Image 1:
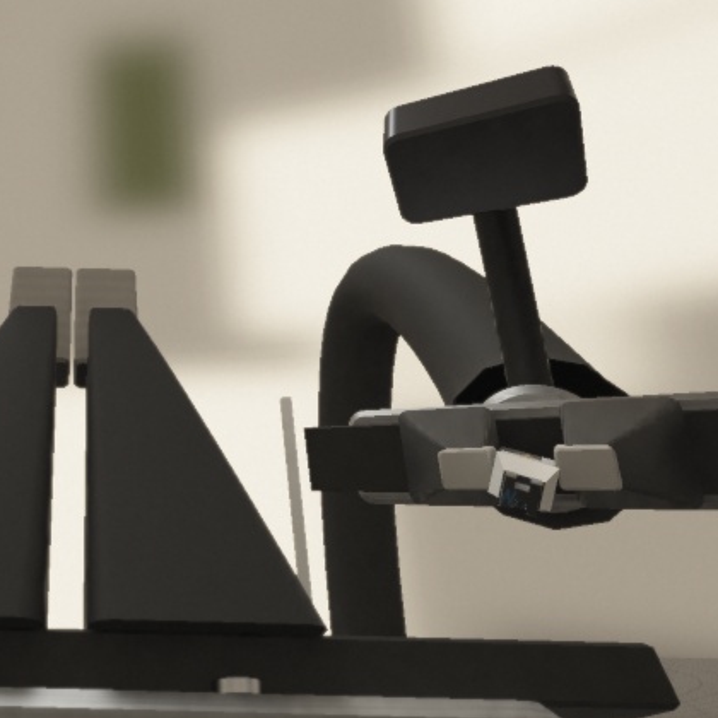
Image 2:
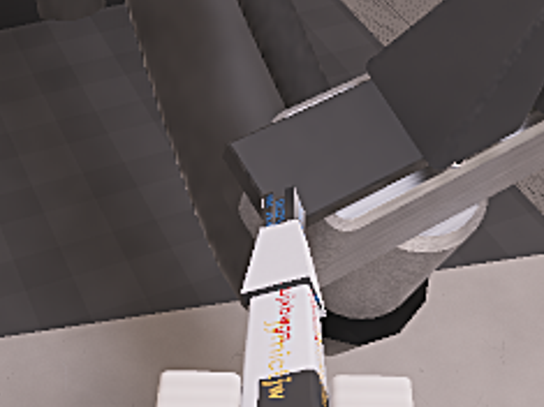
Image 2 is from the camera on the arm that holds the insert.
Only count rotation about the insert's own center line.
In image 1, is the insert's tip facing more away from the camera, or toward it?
Toward
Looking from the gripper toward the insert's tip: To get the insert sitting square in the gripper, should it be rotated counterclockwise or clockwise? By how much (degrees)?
19° clockwise
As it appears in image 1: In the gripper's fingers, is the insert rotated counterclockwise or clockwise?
Clockwise
